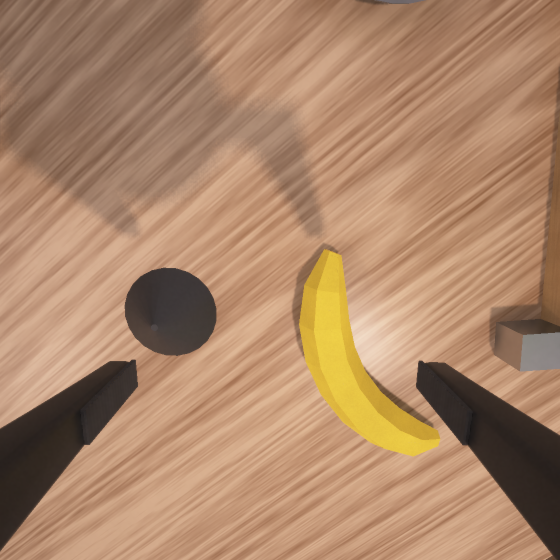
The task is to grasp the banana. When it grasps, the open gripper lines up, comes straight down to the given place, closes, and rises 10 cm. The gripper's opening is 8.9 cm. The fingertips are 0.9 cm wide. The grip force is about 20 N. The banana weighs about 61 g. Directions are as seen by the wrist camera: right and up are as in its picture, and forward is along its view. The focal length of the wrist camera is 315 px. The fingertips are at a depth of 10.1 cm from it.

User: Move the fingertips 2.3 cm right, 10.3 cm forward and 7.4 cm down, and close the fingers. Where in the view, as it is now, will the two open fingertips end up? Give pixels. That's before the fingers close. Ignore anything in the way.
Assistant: (245, 440) and (383, 441)

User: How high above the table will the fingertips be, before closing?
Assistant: 0.3 cm

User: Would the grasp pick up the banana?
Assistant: No
